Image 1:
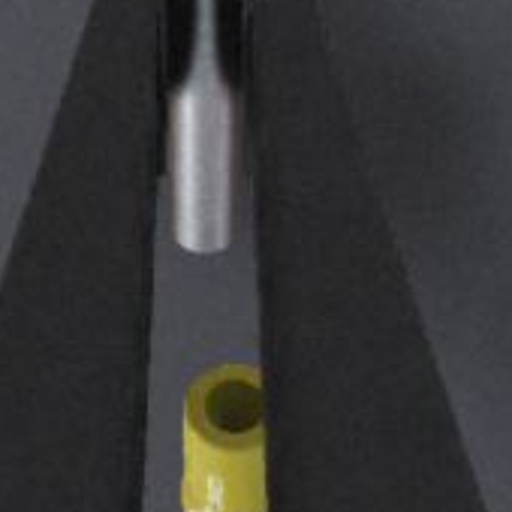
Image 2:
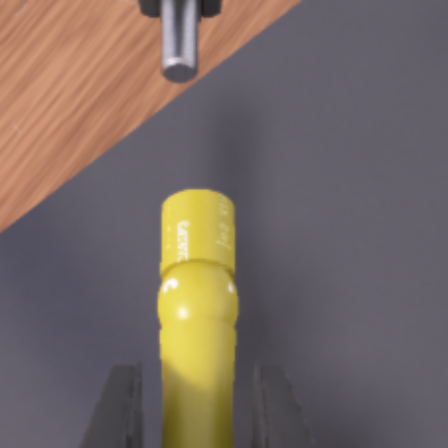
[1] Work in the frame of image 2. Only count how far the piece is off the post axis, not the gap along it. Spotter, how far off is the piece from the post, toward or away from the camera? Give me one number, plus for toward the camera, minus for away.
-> +1.4 mm

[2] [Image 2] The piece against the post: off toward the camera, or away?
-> toward the camera

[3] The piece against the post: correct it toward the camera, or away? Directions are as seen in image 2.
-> away

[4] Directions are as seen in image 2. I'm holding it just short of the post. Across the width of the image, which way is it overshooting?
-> To the right.
